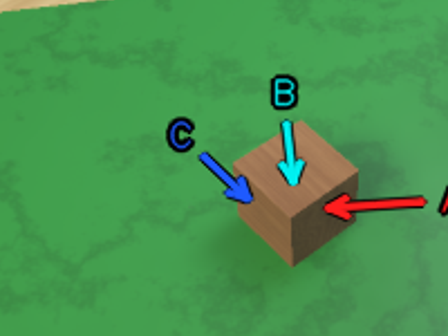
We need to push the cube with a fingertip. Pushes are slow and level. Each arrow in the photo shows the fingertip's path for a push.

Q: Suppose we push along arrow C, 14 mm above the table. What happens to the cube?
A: It slides, and turns counterclockwise by about 25° (seen from above).
